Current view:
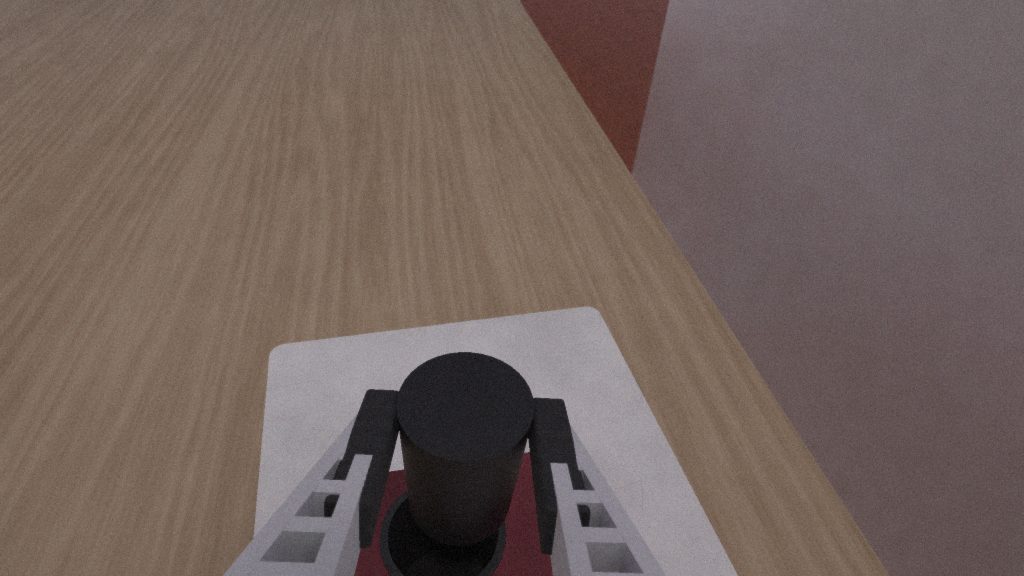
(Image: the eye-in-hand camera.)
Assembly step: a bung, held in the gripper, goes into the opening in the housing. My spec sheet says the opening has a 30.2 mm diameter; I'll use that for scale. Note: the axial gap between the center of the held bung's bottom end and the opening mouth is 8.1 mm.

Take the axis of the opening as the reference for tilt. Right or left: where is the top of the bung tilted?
right

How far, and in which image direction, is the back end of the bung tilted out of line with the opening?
2° to the right
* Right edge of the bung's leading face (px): [510, 494]
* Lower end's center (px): [460, 496]
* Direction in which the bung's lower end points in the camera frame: [-0.09, 0.76, 0.64]

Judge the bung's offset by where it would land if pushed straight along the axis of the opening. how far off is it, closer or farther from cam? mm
farther, 5.8 mm

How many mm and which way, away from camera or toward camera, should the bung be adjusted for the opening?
5.8 mm toward the camera.
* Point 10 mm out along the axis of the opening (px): [443, 513]

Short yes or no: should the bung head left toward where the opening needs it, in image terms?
Yes
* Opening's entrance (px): [443, 532]

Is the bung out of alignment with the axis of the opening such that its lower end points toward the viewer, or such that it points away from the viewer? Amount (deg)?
0°
